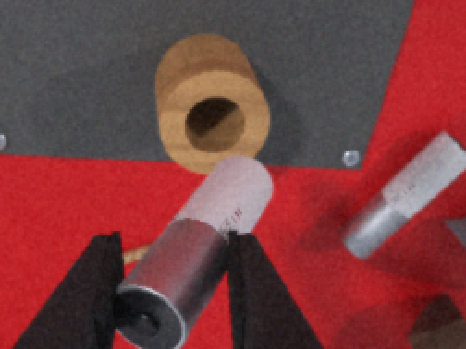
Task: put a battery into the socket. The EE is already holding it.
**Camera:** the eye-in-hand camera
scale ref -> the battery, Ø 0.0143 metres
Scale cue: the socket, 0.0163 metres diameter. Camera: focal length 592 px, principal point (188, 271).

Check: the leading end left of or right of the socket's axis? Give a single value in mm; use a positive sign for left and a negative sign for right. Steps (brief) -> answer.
Leading end at (242, 183), socket at (214, 125)
Gap along the axis ≈ 31.4 mm
Pushed straight in, it lands at (224, 122)
Its miss has a component of 10.1 px right
Scale that way ≈ 3.78 px/mm
Offset = 10.1 / 3.78 = 2.7 mm
Answer: -2.7
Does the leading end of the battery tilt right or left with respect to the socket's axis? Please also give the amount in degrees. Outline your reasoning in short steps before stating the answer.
Leading end at (242, 183)
50 mm back along its center line: (145, 322)
If it were straight, that would be at (290, 346)
The difference has a component of 132.8 px left
At about 6.15 px/mm, that's 132.8 / 6.15 = 21.6 mm
Its tail end leans asin(21.6 / 50) = 26° that way, so its leading end points right
Answer: 26° right
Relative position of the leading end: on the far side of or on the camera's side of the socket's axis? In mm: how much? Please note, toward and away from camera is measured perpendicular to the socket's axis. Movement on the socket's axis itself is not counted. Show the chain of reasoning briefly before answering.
Leading end at (242, 183), socket at (214, 125)
Gap along the axis ≈ 31.4 mm
Pushed straight in, it lands at (224, 122)
Its miss has a component of 0.8 px towards the camera
Scale that way ≈ 3.43 px/mm
Offset = 0.8 / 3.43 = 0.2 mm
Answer: 0.2 mm to the camera's side
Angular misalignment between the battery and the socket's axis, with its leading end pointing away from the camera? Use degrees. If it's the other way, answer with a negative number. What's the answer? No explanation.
10
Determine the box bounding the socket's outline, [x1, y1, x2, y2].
[184, 96, 245, 153]
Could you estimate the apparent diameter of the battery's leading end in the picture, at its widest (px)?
63
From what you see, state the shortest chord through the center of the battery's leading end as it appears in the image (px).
54
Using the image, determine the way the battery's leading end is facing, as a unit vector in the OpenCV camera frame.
[0.38, -0.56, 0.73]
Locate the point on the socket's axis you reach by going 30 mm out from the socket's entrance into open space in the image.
(230, 184)
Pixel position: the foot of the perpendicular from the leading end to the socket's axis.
(231, 187)
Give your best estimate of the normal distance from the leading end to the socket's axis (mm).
2.7
